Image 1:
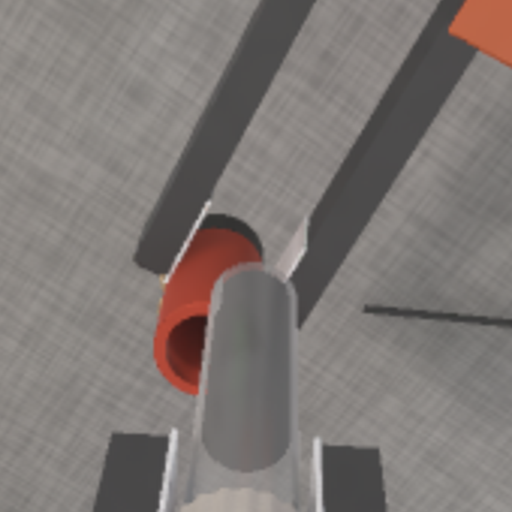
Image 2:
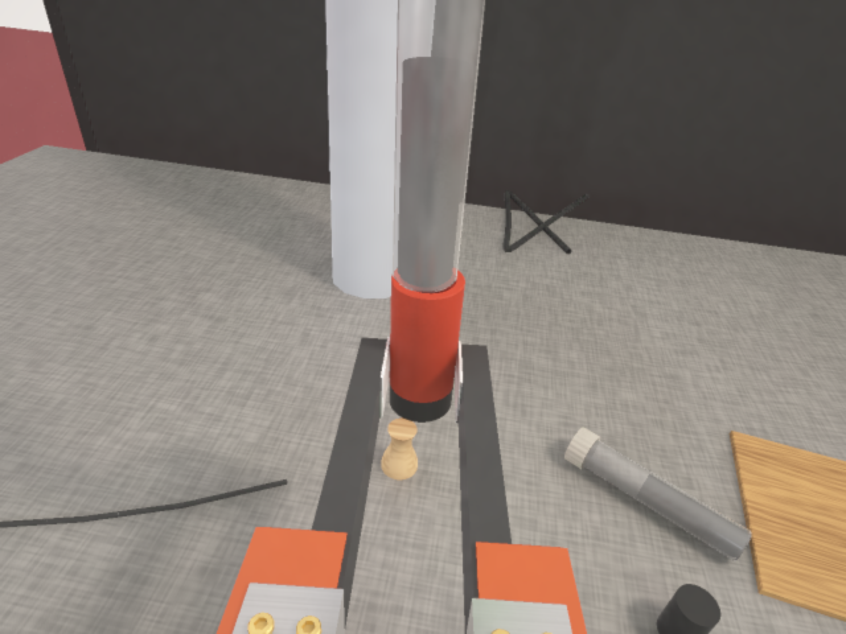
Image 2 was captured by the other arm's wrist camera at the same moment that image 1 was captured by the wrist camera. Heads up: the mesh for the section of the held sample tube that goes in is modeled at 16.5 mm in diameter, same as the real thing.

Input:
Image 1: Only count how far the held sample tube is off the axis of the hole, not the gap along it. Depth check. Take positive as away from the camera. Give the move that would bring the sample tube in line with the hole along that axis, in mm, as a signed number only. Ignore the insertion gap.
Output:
+19
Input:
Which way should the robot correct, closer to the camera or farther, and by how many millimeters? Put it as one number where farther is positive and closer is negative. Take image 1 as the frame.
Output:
+19 mm
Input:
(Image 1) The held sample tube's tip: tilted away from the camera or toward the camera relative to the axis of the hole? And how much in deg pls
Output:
0°
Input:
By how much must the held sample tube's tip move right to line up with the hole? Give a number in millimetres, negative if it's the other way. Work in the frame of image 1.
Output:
-9
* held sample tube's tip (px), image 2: (424, 276)
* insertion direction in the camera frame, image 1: [0.04, -0.48, 0.88]
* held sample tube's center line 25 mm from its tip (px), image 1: (250, 360)
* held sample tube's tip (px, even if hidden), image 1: (253, 299)
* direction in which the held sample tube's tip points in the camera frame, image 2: [-0.05, 0.80, 0.60]
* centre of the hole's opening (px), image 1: (206, 351)
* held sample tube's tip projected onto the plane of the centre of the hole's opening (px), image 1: (255, 273)
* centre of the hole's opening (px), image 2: (428, 278)
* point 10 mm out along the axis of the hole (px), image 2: (430, 248)
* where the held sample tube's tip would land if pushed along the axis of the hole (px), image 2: (422, 317)
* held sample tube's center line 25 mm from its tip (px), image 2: (430, 183)
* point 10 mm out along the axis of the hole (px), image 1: (203, 374)
